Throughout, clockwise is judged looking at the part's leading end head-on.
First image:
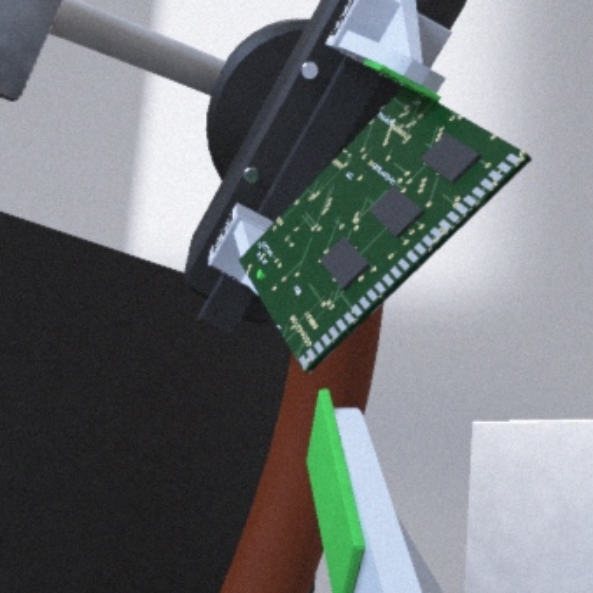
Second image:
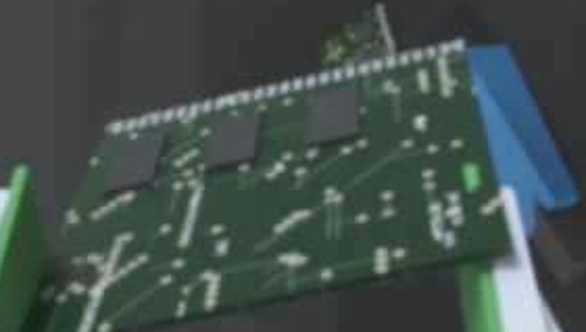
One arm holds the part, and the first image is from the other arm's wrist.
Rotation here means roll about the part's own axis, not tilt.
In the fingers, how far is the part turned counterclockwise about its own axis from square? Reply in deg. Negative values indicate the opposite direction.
-15
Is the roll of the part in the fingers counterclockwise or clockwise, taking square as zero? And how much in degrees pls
15 degrees clockwise
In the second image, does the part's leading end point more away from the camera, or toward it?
Away
